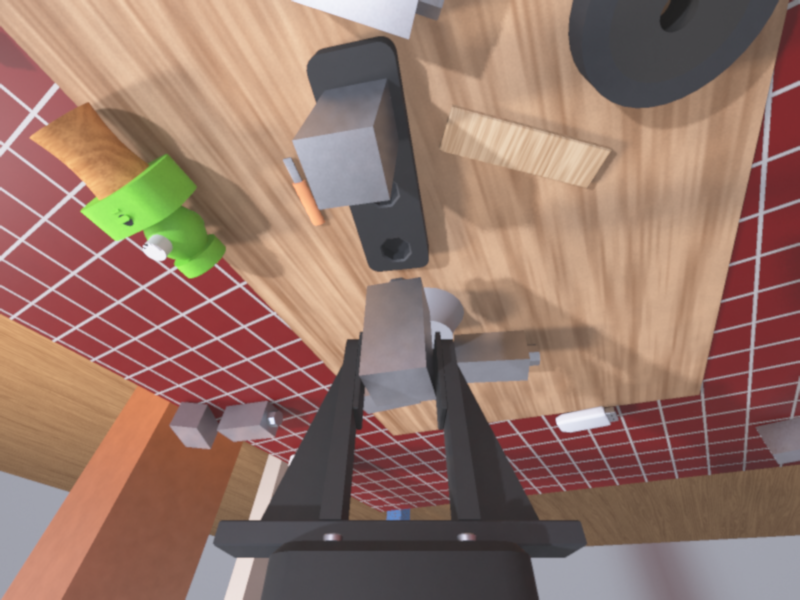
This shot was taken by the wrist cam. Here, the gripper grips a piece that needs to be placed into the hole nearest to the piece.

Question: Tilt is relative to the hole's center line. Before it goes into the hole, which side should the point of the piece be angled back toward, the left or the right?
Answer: It should be angled back toward the right.
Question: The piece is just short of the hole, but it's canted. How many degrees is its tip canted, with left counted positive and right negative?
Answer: +4°
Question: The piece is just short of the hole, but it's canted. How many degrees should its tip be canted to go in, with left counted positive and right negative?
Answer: -4°
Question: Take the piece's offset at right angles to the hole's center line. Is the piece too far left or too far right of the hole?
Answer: right
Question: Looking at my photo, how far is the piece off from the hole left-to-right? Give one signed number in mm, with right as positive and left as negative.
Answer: +3.7 mm
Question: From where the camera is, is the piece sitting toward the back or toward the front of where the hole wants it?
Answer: back
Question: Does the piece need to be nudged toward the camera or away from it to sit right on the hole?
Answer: Toward it
